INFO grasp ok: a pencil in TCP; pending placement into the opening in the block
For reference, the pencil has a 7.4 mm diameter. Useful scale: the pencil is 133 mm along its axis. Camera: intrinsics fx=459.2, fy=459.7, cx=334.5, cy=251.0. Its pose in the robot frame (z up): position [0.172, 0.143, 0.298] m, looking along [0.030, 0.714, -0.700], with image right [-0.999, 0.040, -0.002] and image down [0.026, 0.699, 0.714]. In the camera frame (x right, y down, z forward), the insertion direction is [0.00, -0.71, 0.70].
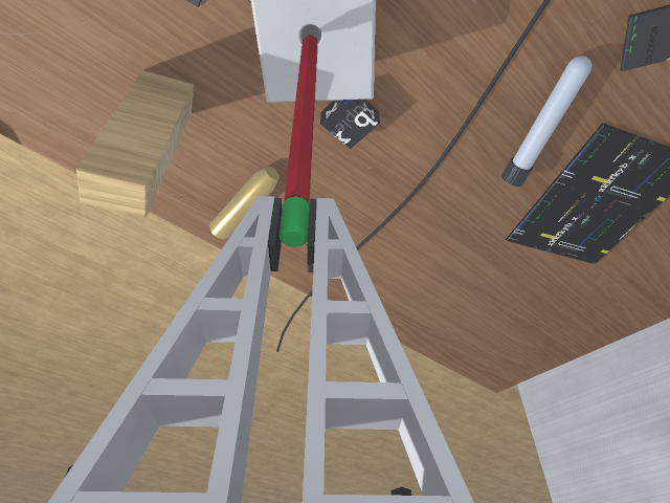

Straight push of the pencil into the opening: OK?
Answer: No. Shift the pencil 1.0 mm away from the camera. Then guide it straight in.
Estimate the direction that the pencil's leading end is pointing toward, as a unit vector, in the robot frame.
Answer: [0.01, 0.00, -1.00]
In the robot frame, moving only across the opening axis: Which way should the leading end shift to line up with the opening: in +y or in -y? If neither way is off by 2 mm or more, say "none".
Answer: none
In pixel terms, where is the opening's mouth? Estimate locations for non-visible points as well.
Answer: (311, 36)
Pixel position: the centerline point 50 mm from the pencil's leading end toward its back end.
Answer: (306, 85)
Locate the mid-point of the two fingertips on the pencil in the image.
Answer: (296, 212)
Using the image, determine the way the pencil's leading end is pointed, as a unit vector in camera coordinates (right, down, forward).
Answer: [0.00, -0.71, 0.70]
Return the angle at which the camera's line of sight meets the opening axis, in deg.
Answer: 21 degrees
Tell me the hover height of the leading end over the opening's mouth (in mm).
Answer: 0.2 mm
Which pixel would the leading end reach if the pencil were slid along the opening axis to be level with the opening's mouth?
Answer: (311, 33)
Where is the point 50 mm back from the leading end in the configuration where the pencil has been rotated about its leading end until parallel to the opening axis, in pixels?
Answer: (305, 85)
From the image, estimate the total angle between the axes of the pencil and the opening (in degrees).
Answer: 0 degrees
